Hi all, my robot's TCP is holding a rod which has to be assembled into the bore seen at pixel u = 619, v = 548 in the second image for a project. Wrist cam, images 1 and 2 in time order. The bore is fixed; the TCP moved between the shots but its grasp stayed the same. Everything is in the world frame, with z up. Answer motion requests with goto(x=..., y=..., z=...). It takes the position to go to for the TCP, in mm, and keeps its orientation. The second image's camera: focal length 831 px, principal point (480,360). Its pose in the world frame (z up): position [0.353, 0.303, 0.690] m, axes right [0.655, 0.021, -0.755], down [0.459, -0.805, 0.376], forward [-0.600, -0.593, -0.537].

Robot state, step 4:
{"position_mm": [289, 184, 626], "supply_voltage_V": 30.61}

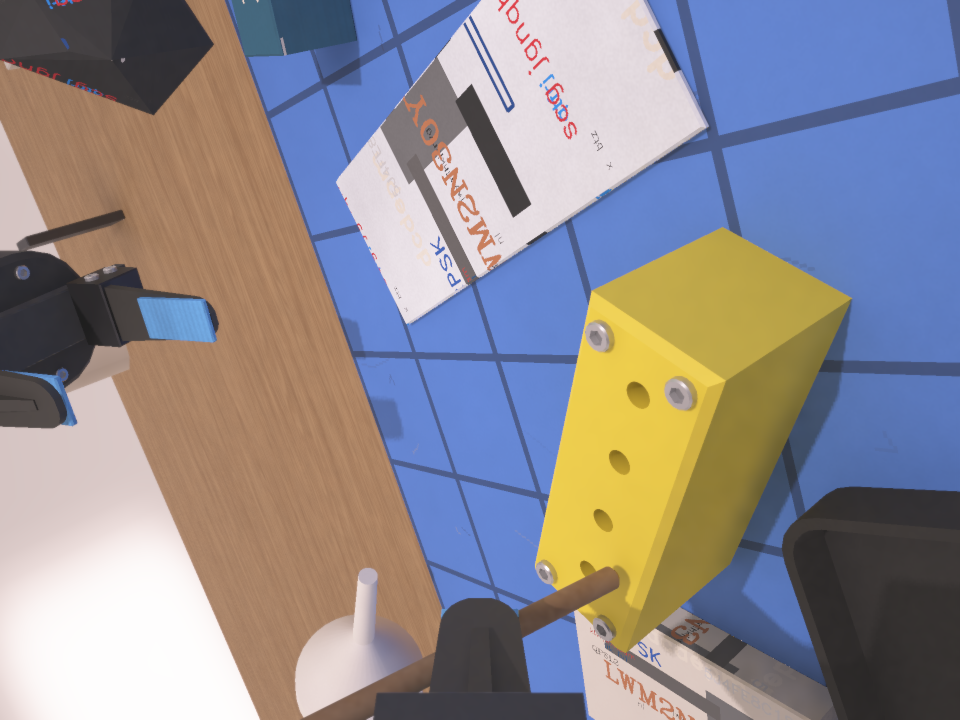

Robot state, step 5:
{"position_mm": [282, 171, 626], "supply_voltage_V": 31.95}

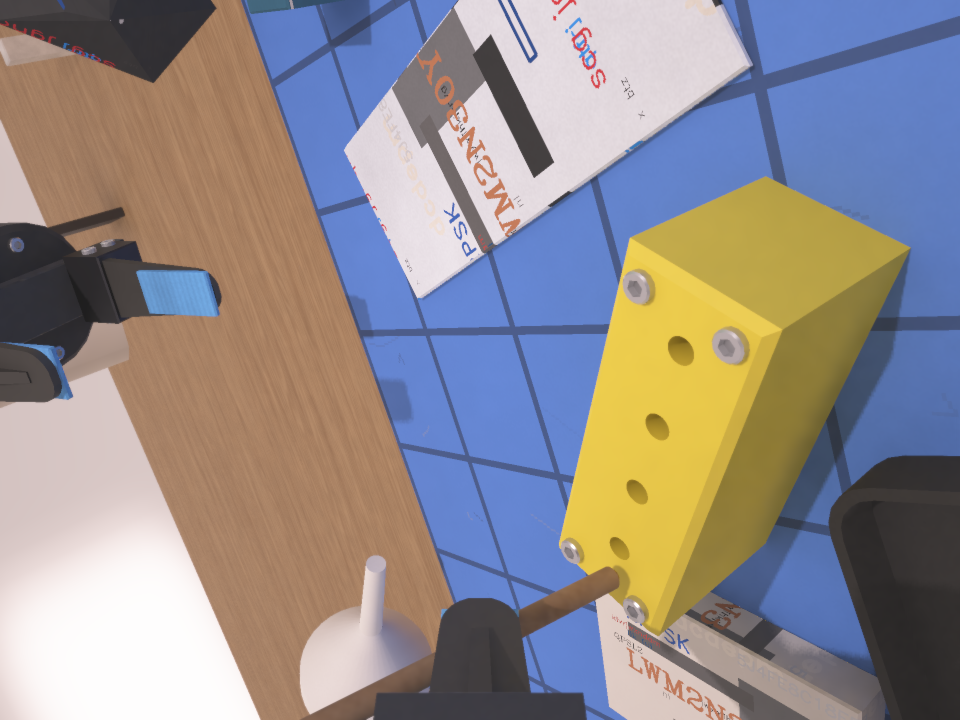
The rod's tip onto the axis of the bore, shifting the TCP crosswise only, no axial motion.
goto(x=281, y=176, z=626)
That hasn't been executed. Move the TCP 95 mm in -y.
goto(x=282, y=76, z=626)
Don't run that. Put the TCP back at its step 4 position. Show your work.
Now at [282, 171, 626]
Move by [7, 13, 0]
x: 282 + 7 = 289
y: 171 + 13 = 184
z: 626 + 0 = 626
=> goto(x=289, y=184, z=626)
